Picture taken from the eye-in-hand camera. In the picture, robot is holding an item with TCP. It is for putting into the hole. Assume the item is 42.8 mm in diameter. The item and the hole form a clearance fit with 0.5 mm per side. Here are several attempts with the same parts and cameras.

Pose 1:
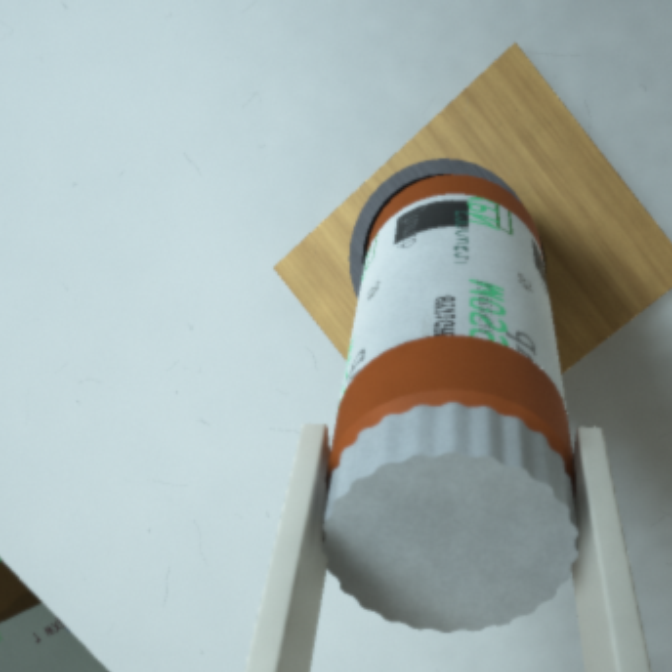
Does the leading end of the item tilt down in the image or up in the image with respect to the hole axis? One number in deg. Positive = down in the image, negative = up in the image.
-31.5
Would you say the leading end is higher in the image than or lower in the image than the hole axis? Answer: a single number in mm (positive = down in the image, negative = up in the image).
1.4
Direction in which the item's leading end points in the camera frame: [0.04, -0.67, 0.74]

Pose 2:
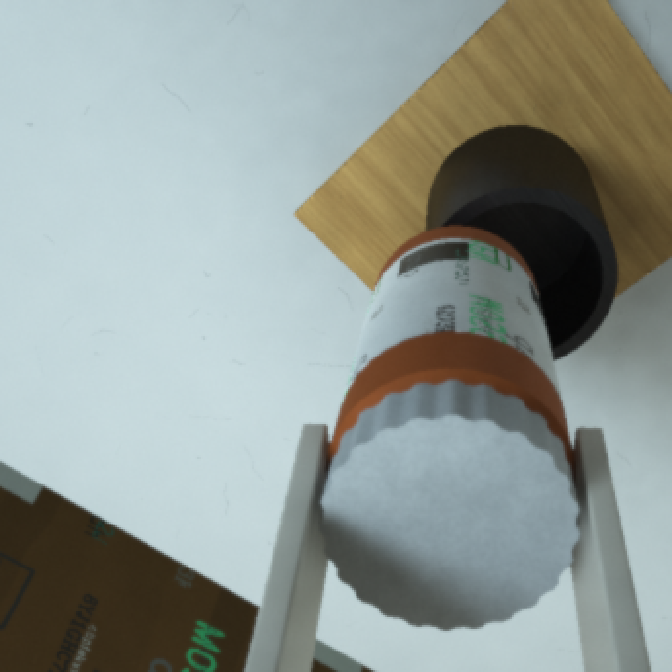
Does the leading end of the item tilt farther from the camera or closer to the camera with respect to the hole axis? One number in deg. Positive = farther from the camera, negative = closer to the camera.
7.9
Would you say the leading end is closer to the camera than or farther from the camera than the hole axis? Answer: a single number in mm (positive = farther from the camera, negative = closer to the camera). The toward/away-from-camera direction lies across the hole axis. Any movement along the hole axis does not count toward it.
1.1
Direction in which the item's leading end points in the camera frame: [0.05, -0.53, 0.85]

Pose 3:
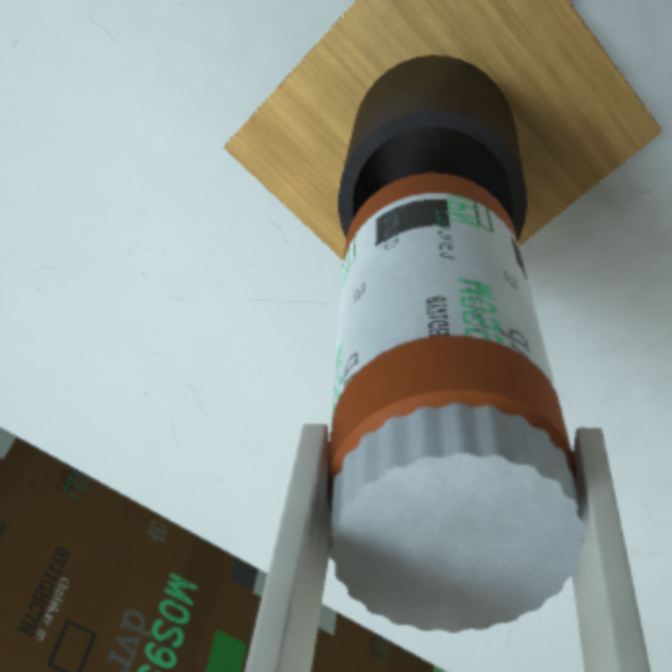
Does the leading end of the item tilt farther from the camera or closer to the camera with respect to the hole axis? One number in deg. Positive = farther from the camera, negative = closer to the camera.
0.1
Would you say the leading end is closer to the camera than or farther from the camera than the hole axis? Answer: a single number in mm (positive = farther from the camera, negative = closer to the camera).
-0.3
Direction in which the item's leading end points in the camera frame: [-0.03, -0.67, 0.74]

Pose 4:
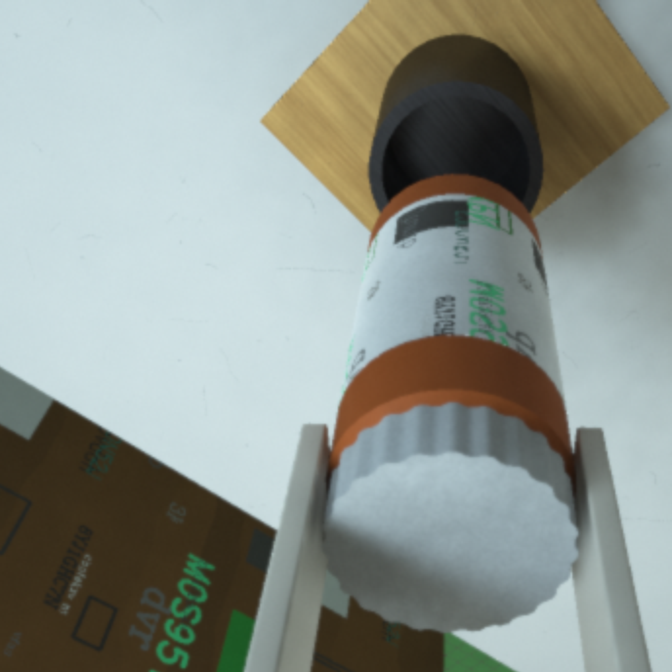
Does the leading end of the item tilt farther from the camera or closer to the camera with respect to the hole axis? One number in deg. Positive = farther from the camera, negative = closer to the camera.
0.0
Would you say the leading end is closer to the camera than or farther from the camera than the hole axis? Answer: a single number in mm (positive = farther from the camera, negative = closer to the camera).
0.0
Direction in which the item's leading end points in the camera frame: [0.04, -0.67, 0.74]

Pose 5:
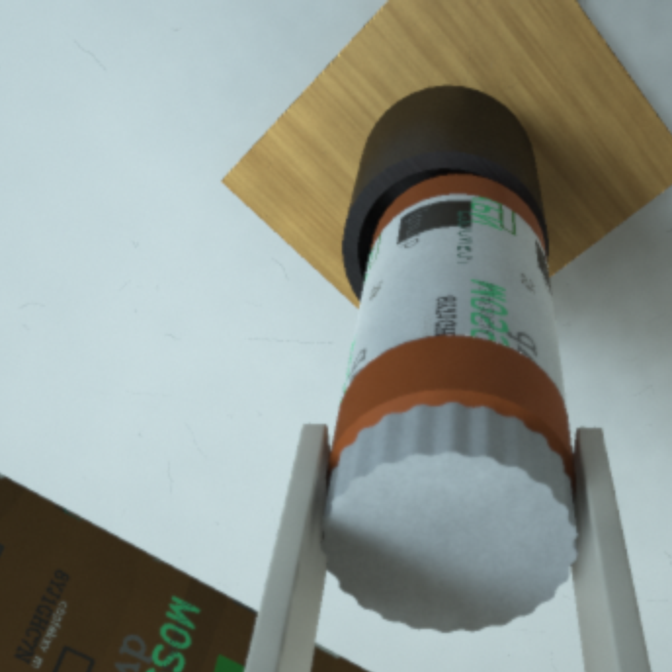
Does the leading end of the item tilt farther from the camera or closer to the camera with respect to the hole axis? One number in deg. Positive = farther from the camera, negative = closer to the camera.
0.0
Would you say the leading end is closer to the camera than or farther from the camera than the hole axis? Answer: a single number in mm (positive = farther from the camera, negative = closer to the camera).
-0.3
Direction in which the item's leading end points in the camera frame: [0.05, -0.67, 0.74]
